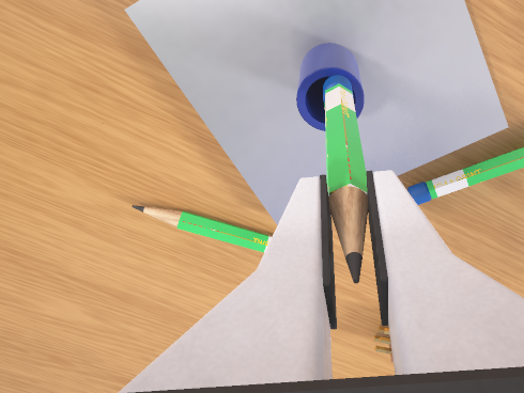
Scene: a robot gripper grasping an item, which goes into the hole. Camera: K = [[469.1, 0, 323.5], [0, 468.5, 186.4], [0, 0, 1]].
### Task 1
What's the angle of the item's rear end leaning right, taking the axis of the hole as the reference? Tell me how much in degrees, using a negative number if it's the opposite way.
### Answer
0
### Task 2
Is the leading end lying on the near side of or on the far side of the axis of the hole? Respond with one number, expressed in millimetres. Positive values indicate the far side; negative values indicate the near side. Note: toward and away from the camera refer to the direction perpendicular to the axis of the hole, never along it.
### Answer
-4.6
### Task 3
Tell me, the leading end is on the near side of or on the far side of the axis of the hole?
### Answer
near side
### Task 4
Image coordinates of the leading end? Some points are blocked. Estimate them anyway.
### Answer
[337, 88]
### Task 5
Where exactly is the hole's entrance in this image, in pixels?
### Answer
[330, 100]
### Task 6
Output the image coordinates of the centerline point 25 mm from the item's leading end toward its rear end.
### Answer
[339, 115]
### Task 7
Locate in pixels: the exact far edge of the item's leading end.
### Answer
[337, 99]
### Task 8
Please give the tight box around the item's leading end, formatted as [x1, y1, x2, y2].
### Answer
[325, 76, 348, 99]
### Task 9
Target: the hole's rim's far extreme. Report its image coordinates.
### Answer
[331, 124]
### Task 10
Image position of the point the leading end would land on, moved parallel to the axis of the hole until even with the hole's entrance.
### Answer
[337, 88]
